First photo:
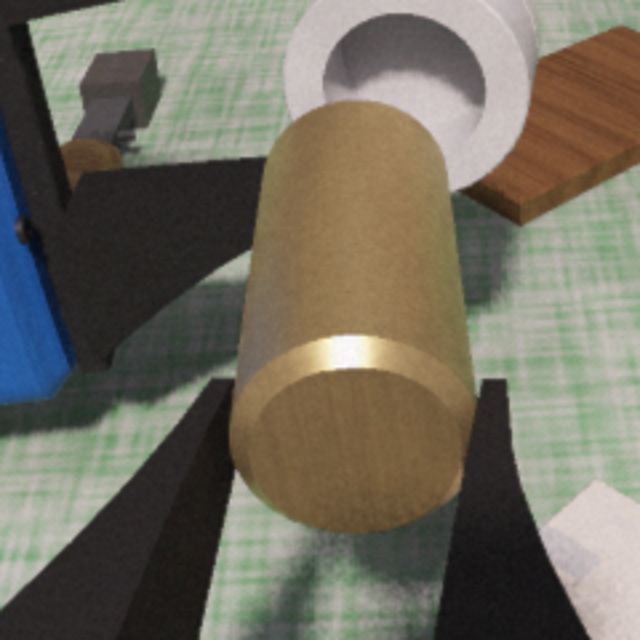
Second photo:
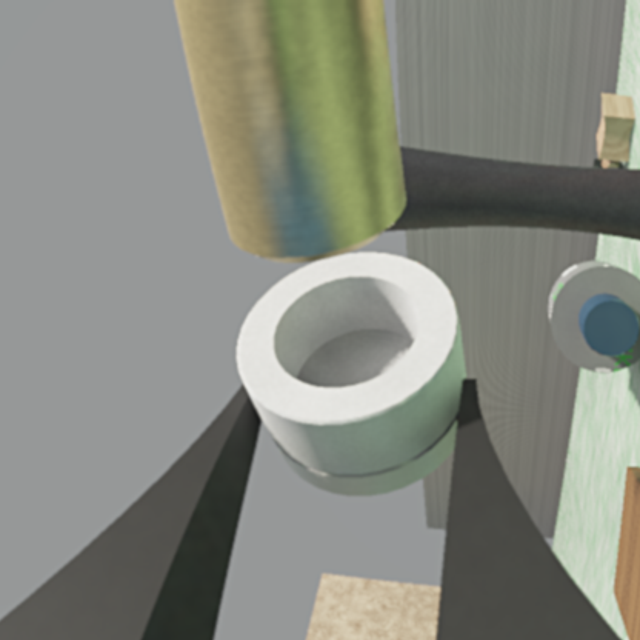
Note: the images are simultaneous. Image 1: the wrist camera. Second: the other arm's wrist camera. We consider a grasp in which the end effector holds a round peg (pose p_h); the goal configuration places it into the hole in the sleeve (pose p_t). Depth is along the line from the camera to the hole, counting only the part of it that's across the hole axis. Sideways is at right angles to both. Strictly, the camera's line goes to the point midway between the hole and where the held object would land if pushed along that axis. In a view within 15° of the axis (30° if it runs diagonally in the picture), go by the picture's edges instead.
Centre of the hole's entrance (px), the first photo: (403, 90)
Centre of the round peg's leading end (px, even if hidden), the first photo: (355, 177)
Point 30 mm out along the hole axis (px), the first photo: (365, 185)
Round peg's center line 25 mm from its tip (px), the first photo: (354, 275)
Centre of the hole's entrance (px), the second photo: (344, 328)
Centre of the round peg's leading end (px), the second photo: (319, 223)
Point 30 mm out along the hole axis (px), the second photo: (302, 181)
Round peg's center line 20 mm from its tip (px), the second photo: (293, 86)
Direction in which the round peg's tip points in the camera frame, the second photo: [0.04, 0.75, 0.66]
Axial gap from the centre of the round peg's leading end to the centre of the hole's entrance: 24.6 mm
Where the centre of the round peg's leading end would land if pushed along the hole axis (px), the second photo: (352, 340)
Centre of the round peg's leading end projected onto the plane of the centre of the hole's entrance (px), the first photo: (388, 101)
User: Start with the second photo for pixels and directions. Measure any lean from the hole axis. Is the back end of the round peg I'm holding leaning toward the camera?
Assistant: No.
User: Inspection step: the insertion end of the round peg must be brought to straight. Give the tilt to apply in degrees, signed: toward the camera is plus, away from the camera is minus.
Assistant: -10.2°
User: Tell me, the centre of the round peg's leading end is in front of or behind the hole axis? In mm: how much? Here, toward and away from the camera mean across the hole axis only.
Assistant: 3.0 mm in front
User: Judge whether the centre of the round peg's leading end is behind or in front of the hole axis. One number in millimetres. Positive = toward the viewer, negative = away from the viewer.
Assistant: 3.0
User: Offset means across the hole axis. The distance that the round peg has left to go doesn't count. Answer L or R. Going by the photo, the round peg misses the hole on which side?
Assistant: R
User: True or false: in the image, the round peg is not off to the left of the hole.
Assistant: True
